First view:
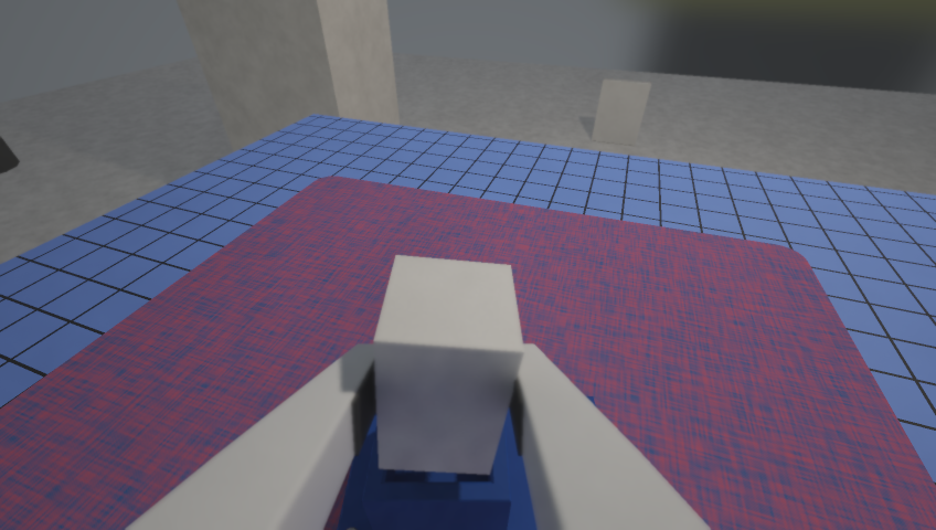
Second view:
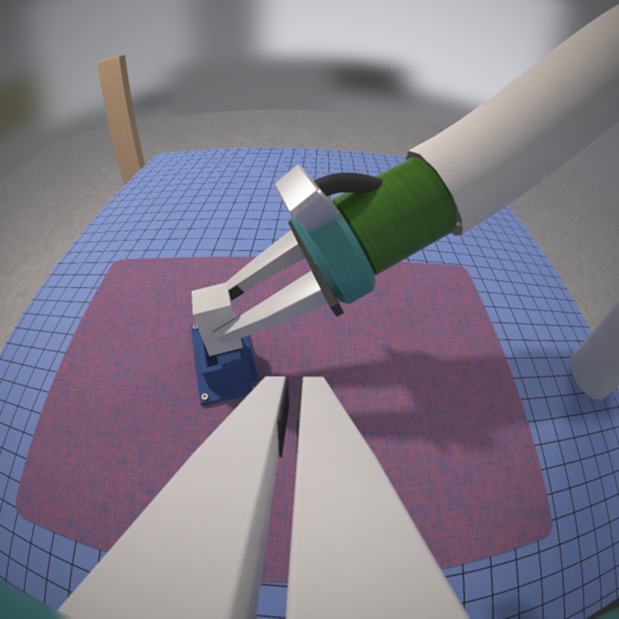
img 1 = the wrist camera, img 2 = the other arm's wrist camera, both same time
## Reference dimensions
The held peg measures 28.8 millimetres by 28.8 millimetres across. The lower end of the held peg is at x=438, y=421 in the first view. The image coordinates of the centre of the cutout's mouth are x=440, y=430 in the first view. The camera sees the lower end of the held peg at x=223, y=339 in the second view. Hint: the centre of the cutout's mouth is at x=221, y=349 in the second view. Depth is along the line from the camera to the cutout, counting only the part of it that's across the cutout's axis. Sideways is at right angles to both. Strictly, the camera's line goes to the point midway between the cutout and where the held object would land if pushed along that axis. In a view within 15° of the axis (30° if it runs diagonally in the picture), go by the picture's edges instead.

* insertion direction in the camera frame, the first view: [0.00, 0.79, 0.62]
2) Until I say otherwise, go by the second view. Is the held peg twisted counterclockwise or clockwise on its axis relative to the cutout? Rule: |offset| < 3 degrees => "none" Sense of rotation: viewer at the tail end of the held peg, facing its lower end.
none
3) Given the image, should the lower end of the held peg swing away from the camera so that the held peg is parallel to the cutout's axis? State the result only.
yes
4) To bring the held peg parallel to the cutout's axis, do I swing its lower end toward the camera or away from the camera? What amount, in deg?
away, 6 degrees
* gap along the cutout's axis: 12 mm
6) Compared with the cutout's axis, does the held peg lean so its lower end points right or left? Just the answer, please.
right
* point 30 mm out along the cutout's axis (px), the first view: x=435, y=371
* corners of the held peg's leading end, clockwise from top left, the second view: x=206, y=332, x=237, y=324, x=242, y=347, x=209, y=355
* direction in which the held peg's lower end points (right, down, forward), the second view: [0.04, 0.73, 0.69]
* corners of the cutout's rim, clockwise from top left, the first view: x=399, y=388, x=486, y=388, x=490, y=480, x=384, y=480
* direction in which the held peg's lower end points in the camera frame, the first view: [-0.11, 0.81, 0.58]
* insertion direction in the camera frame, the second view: [-0.04, 0.66, 0.75]
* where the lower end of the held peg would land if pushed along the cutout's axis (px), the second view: x=226, y=347
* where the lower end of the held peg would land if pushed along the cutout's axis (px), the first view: x=439, y=443
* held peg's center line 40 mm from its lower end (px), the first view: x=449, y=321
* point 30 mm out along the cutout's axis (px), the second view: x=215, y=327
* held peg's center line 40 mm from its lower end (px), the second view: x=212, y=304
